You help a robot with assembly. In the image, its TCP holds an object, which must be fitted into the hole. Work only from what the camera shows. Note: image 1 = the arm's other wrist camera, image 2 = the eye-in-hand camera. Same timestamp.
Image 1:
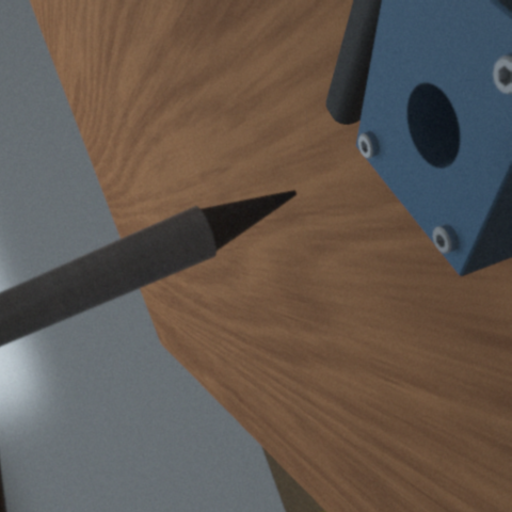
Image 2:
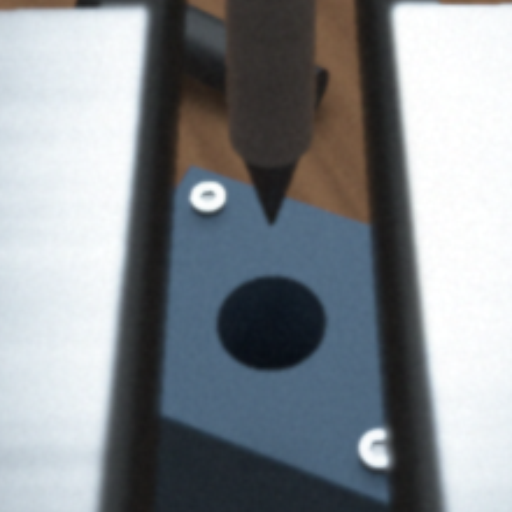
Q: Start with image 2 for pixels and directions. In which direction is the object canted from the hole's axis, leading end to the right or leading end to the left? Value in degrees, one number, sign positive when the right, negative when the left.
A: 0
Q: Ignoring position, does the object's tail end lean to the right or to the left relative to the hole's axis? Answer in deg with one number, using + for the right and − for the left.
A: 0
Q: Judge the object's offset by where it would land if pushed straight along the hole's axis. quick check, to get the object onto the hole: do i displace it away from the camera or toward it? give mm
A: away from the camera, 2.4 mm
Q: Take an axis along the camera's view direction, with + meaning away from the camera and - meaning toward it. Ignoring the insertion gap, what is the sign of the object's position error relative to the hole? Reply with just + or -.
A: -
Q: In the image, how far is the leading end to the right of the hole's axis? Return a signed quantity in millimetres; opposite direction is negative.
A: 0.0
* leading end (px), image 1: (295, 192)
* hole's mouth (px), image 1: (432, 126)
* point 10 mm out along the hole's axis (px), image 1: (370, 153)
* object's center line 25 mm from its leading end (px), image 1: (155, 253)
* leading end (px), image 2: (271, 222)
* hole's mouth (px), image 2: (271, 322)
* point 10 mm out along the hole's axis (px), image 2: (271, 275)
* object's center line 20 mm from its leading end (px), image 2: (271, 108)
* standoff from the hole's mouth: 23.6 mm
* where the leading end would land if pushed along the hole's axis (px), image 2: (271, 338)
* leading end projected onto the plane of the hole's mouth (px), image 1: (441, 130)
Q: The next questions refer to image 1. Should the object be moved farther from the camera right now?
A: Yes
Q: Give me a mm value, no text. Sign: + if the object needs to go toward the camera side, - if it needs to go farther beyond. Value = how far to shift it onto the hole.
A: -2.1
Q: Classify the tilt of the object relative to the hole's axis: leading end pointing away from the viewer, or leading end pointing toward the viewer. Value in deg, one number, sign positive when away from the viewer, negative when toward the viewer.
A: 0
